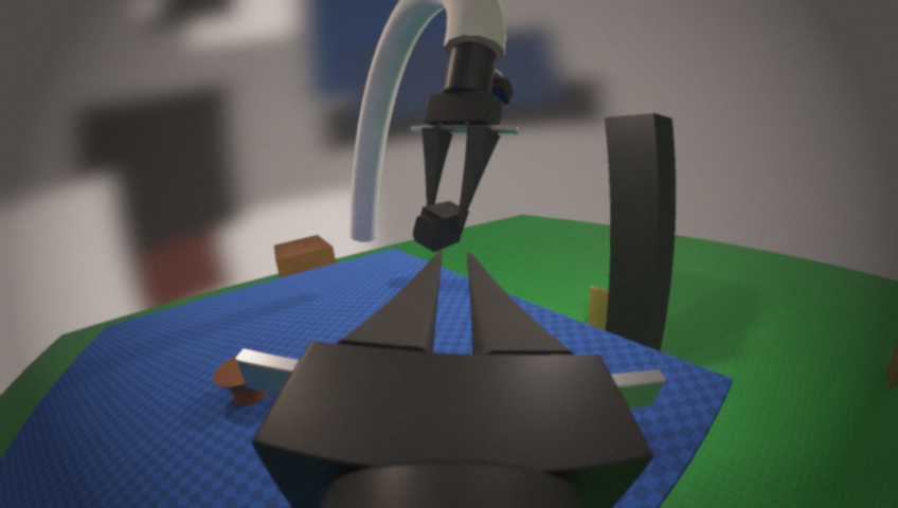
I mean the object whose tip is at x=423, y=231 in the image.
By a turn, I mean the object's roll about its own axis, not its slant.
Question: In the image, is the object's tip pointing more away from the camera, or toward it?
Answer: Toward
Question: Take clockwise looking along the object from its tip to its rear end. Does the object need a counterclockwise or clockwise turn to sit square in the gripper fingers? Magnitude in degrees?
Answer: Counterclockwise, 17 deg
